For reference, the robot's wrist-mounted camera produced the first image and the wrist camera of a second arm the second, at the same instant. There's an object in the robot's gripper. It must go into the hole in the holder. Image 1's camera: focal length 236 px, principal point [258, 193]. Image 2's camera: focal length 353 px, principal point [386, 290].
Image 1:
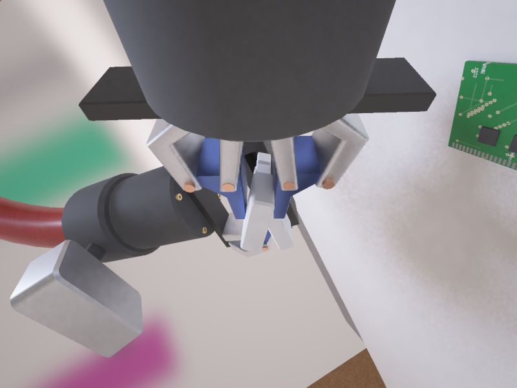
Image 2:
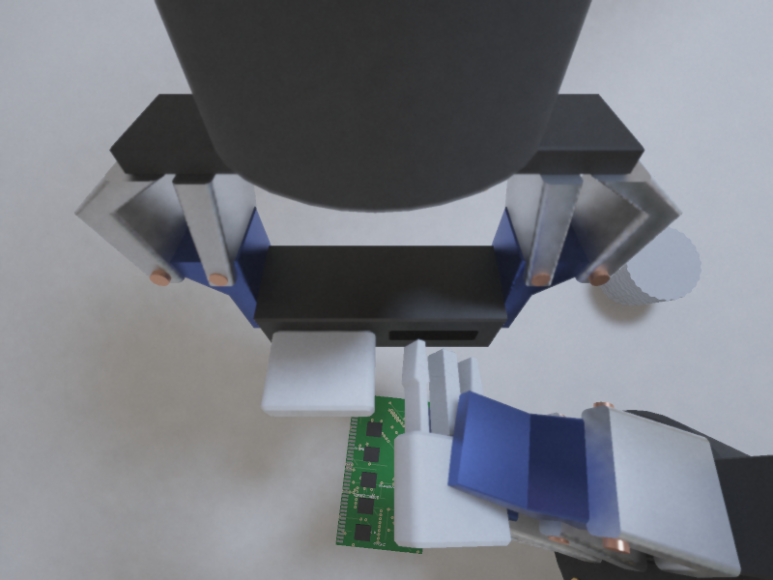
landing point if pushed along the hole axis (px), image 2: [440, 338]
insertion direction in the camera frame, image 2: [0.00, -0.86, 0.51]
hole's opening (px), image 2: [432, 335]
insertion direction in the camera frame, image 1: [0.01, -0.58, 0.81]
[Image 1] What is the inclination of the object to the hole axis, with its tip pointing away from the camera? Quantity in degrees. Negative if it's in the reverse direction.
-2
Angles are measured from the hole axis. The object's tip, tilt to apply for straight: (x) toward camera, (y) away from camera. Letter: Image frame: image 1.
y
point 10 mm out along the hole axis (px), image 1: [258, 180]
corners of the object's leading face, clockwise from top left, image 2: [403, 347], [418, 339], [477, 358], [461, 365]
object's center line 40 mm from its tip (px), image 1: [256, 217]
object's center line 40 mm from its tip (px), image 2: [452, 505]
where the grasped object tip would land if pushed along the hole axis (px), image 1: [260, 166]
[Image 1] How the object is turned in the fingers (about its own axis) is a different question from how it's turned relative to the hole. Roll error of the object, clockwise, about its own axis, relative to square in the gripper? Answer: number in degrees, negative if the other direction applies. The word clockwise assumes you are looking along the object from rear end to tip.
13
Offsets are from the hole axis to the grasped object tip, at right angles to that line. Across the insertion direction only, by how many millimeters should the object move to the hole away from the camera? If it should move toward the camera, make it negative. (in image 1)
+3 mm
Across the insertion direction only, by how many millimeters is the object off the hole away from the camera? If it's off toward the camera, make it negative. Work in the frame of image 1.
-3 mm
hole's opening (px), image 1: [258, 171]
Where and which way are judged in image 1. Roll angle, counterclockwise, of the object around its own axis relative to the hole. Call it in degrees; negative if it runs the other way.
-34
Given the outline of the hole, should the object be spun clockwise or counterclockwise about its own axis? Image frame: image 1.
counterclockwise
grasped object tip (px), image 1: [260, 171]
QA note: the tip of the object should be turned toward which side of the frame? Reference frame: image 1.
Left
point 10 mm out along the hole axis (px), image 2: [435, 367]
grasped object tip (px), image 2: [441, 353]
